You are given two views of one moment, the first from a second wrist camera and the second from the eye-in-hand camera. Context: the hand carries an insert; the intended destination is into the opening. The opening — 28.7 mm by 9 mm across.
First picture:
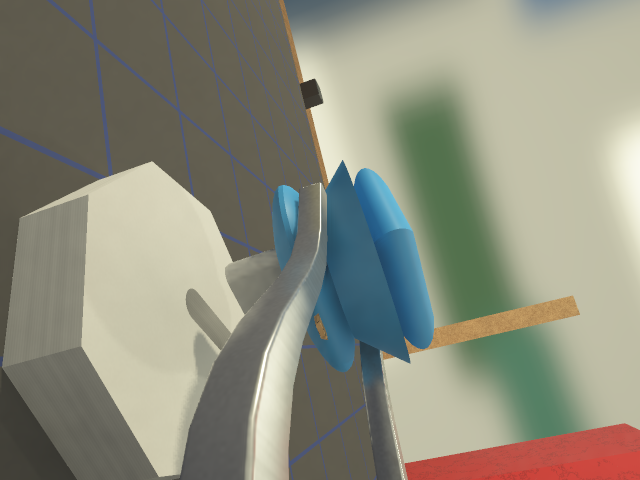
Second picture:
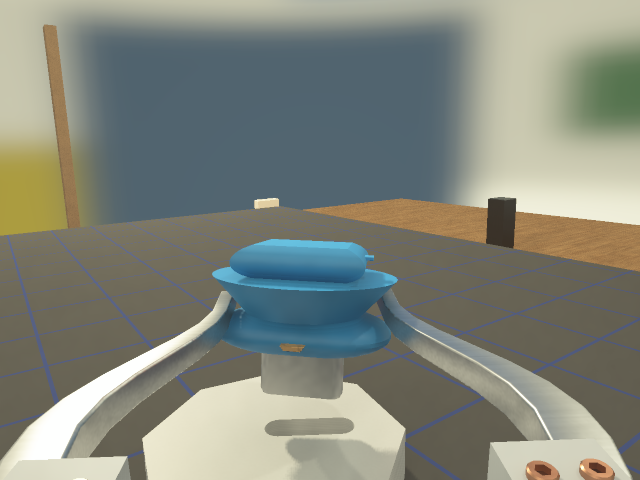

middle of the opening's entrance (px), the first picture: (212, 325)
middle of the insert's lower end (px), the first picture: (243, 304)
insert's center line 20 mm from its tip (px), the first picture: (311, 281)
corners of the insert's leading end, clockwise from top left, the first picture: (225, 262), (259, 327), (259, 342), (224, 277)
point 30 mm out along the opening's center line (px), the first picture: (313, 299)
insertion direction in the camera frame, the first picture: [-0.94, 0.27, 0.20]
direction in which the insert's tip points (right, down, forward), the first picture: [-0.95, 0.31, 0.07]
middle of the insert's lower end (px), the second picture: (301, 392)
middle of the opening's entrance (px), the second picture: (309, 426)
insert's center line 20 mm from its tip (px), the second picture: (303, 331)
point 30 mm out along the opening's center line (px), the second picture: (307, 338)
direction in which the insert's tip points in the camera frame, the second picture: [-0.03, 1.00, 0.07]
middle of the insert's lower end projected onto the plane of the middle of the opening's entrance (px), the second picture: (302, 422)
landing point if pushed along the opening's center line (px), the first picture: (209, 313)
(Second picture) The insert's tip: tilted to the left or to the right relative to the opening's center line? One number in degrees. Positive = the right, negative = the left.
-4
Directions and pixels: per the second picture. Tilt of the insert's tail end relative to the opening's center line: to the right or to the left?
right
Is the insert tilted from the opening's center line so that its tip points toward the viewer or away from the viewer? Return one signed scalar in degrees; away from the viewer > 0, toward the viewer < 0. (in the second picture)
-7
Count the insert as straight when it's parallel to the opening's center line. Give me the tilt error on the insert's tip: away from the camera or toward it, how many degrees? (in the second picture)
Toward the camera, 7°
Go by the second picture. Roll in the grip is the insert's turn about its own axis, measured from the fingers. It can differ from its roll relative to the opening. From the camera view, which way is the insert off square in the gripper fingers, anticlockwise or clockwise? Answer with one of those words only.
clockwise
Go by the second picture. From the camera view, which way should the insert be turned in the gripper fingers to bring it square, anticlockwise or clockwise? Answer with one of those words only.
anticlockwise
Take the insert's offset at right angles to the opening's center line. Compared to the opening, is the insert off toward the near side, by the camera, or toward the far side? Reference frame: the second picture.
Toward the far side, 3 mm.
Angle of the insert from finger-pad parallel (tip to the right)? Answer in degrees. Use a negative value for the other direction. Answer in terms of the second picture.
-3
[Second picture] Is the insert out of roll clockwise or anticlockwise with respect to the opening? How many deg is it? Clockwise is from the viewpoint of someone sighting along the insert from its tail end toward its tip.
clockwise, 10 degrees
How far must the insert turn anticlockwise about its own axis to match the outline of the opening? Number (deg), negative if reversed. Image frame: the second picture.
10
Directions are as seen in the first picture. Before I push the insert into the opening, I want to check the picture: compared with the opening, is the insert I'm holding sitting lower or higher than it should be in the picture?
higher
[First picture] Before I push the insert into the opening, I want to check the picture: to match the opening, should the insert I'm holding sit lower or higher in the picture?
lower
